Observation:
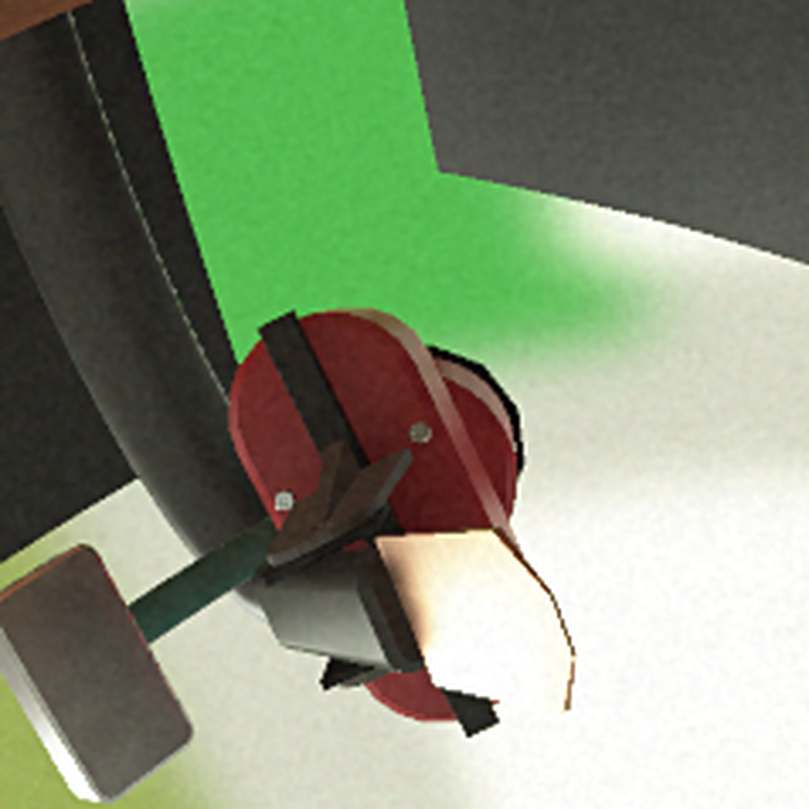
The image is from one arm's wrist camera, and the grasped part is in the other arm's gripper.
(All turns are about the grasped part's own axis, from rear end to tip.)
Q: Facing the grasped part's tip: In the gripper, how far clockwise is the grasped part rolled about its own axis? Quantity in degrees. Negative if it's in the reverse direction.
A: 4.8
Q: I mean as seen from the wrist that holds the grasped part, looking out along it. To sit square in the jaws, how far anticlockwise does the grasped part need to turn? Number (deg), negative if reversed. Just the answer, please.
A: -4.8
